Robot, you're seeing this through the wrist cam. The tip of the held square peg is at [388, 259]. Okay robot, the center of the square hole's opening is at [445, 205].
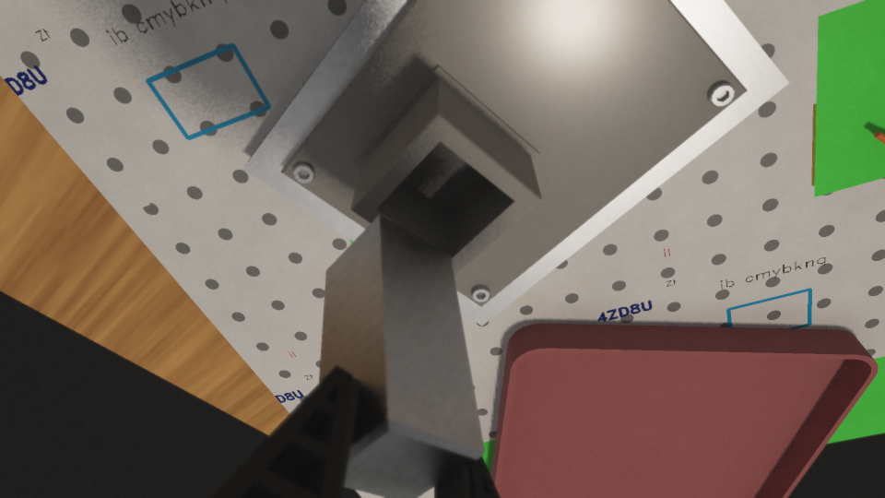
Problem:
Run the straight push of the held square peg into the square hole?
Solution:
Not yet. Swing the held square peg's tail end 7° left and 5° toward the camera, pivoting on its tip. Move the held square peg 13.6 mm right and 11.3 mm toward the camera. Then push it straight in.

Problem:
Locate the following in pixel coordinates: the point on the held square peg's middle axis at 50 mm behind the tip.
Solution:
[398, 437]

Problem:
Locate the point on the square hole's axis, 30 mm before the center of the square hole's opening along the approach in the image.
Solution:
[444, 277]

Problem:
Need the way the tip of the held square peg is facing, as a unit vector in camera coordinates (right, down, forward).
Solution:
[-0.11, -0.67, 0.73]

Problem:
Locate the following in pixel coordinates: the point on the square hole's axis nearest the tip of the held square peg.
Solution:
[445, 227]

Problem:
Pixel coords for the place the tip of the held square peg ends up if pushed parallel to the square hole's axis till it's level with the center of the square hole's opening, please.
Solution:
[391, 236]
